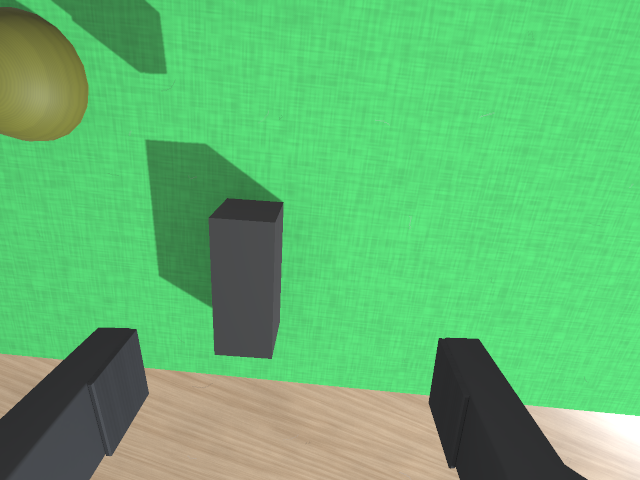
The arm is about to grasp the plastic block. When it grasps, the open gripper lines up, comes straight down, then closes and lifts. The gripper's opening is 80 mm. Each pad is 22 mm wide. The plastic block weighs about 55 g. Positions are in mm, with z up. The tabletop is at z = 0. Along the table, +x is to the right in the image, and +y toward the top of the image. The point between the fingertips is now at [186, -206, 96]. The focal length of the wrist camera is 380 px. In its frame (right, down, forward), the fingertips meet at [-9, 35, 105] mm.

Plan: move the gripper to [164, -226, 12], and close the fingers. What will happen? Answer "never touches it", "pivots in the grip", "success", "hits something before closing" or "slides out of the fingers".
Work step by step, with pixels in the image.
Open fingertips: [184, 282] and [342, 286]
Their height above the table: 12 mm
Way in: clear.
The fingers overlap it by 19 mm from their tips.
Width at the pads: 28 mm
Once gripped, the pads press on it head-on.
Weight: about 55 g
Center of mass: [249, 277], 5 mm horizontally from the middle of where it's gripped
The pads can hold that.
Answer: success
